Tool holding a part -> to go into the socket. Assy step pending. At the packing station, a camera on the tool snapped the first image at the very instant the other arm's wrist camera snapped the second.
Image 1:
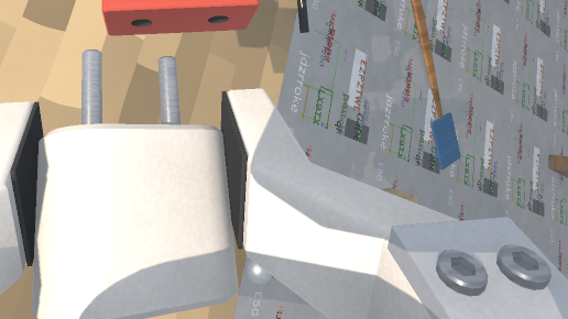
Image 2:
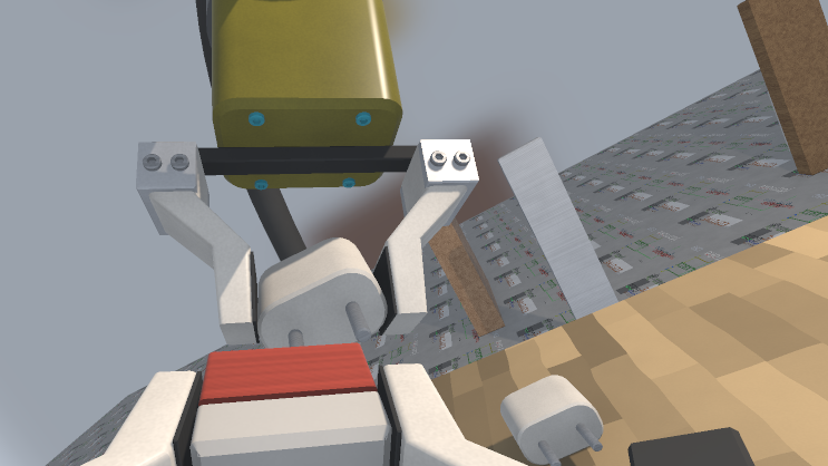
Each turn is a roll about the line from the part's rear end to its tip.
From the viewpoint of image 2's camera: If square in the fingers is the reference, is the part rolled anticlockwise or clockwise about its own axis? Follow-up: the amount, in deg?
25.1° anticlockwise
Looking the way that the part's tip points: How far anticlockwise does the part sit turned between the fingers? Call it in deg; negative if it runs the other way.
-25.1
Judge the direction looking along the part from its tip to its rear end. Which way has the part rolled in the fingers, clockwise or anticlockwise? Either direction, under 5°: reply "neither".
anticlockwise
